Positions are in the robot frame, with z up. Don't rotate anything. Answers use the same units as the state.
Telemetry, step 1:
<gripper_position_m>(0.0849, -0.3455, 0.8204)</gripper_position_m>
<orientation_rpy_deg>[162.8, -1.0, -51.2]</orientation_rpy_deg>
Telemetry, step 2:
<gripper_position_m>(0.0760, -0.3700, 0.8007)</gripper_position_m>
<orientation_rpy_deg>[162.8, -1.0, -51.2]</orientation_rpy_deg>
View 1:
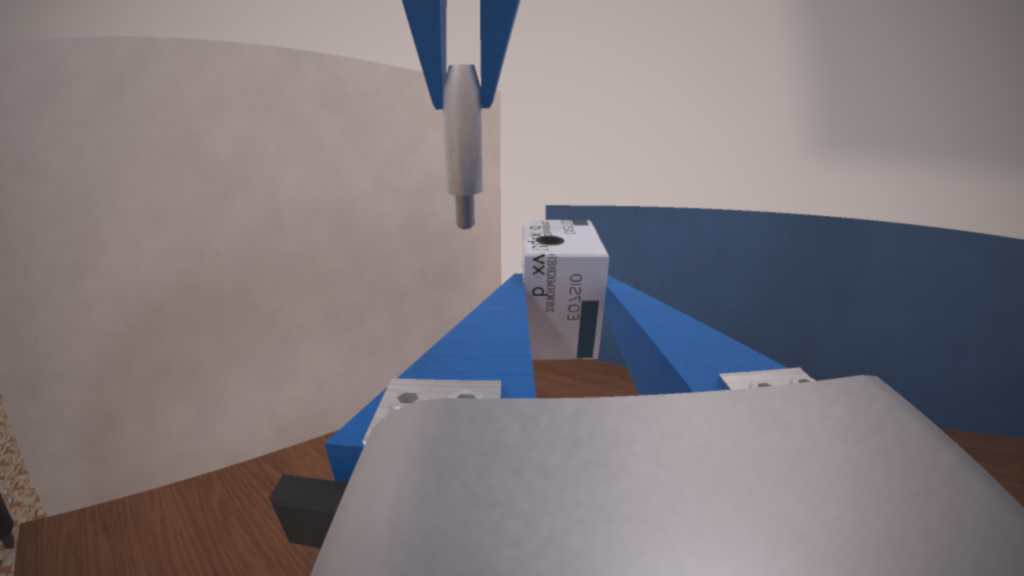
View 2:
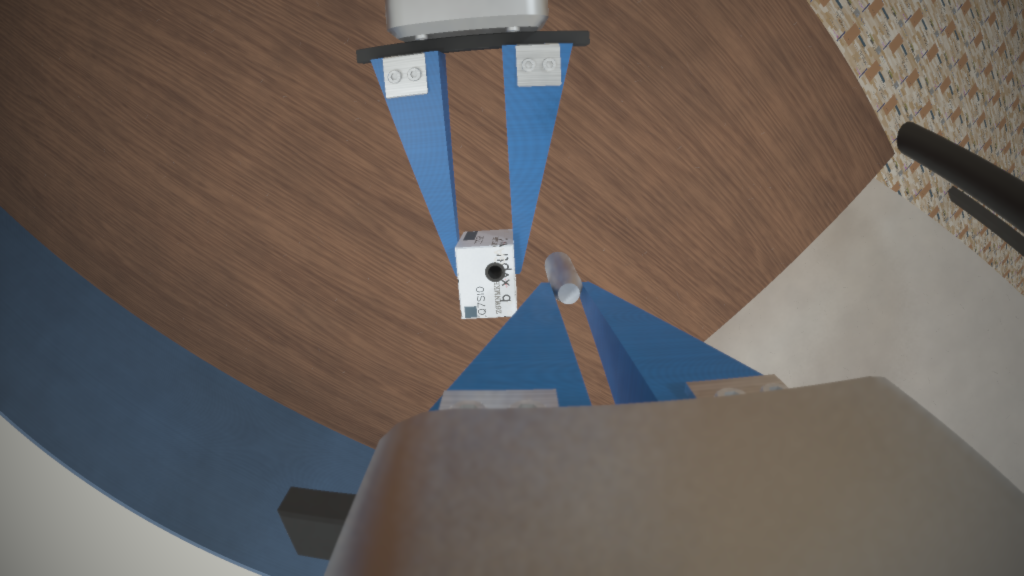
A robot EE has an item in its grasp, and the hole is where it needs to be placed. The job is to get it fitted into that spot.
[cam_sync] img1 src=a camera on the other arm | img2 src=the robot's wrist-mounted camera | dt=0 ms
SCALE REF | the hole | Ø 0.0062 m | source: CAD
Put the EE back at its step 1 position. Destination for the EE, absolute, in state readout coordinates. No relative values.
(0.0849, -0.3455, 0.8204)

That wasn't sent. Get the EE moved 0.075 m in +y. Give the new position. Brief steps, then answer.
Now at (0.0760, -0.3700, 0.8007)
Move by (0.0000, 0.0750, 0.0000)
x: 0.0760 + 0.0000 = 0.0760
y: -0.3700 + 0.0750 = -0.2950
z: 0.8007 + 0.0000 = 0.8007
So: (0.0760, -0.2950, 0.8007)
